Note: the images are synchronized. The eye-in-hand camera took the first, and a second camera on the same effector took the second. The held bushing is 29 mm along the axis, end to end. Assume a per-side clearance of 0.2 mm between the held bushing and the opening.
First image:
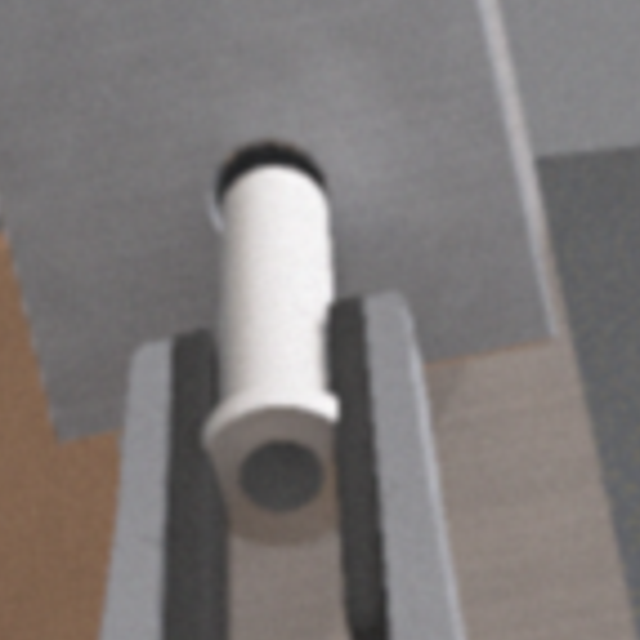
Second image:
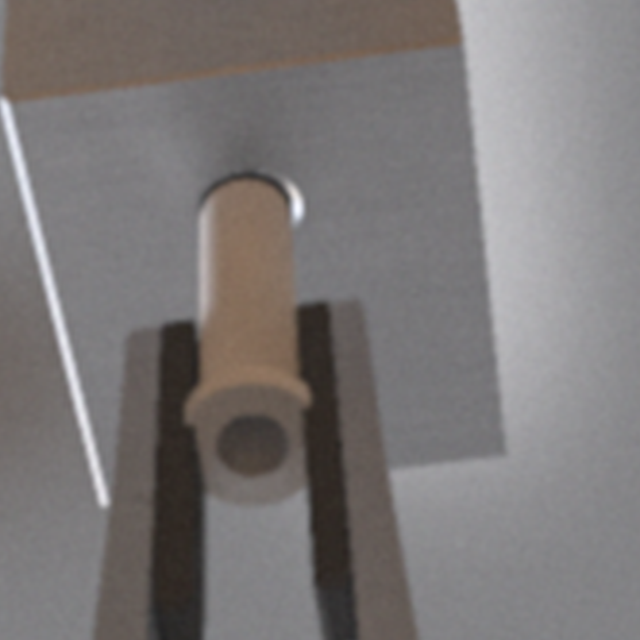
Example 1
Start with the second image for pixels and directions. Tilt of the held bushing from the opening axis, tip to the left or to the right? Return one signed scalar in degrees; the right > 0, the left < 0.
1

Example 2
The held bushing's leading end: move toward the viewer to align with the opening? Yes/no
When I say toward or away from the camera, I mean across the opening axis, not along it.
no

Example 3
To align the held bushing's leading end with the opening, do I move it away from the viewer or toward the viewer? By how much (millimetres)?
away, 0.8 mm

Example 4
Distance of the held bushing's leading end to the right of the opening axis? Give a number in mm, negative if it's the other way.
-0.2

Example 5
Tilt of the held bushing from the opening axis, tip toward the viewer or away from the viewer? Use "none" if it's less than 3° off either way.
away

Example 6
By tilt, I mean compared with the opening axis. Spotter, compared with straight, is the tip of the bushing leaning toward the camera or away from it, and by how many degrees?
Away from the camera, 15°
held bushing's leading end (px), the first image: [273, 216]
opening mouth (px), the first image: [269, 197]
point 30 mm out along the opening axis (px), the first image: [246, 313]
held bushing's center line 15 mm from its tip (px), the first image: [277, 337]
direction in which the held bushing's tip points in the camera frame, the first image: [-0.02, -0.40, 0.92]
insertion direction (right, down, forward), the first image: [0.03, -0.15, 0.99]
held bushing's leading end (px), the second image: [246, 221]
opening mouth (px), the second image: [248, 210]
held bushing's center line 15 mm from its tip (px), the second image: [249, 326]
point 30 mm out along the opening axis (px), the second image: [269, 536]
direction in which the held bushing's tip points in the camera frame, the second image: [-0.02, -0.40, 0.92]
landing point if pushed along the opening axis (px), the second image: [244, 202]
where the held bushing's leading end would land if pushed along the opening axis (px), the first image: [274, 209]
